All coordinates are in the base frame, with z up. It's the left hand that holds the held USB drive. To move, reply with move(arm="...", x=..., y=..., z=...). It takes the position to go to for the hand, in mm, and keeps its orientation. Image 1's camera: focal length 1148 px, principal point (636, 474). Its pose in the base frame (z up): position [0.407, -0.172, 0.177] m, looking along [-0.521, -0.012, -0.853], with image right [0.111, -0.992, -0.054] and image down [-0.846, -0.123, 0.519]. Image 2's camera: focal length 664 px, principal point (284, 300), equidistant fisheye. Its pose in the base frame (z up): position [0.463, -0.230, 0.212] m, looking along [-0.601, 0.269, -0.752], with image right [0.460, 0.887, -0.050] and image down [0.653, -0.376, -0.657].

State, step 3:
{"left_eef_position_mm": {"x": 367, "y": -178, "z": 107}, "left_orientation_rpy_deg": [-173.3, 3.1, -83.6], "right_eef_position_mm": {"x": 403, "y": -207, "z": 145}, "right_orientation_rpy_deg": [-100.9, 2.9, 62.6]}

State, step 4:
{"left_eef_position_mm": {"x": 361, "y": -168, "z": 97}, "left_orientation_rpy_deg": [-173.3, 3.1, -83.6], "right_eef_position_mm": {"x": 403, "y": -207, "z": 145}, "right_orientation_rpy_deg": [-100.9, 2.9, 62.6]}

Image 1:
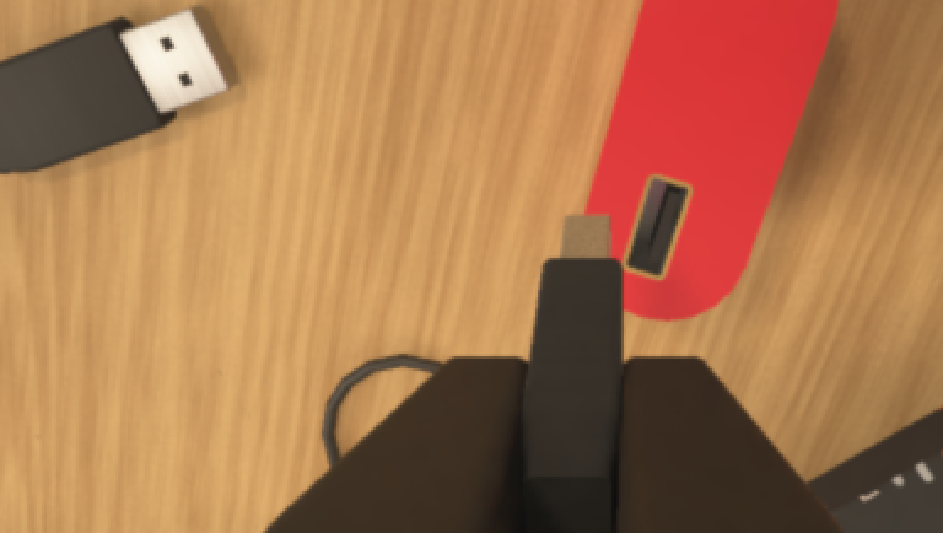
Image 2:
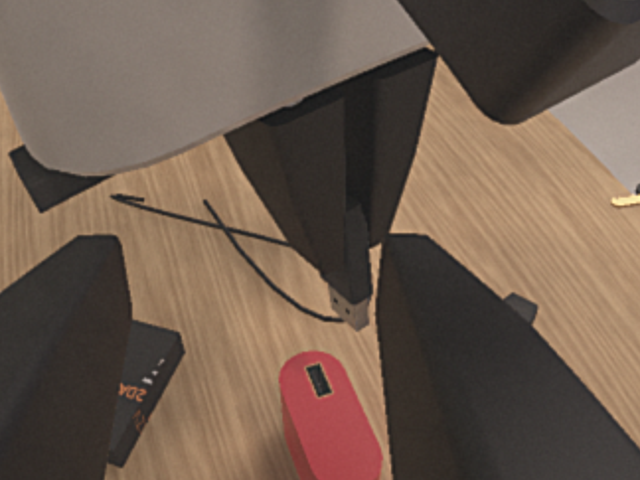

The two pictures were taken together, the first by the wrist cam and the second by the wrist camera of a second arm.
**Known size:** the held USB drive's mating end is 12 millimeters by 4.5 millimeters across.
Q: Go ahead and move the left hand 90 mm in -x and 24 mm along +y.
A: move(arm="left", x=271, y=-144, z=97)
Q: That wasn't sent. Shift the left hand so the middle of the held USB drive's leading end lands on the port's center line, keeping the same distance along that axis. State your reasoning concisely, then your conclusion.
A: Now at {"x": 361, "y": -168, "z": 97}
Move by {"x": -7, "y": -6, "z": 0}
x: 361 - 7 = 354
y: -168 - 6 = -174
z: 97 + 0 = 97
=> move(arm="left", x=354, y=-174, z=97)
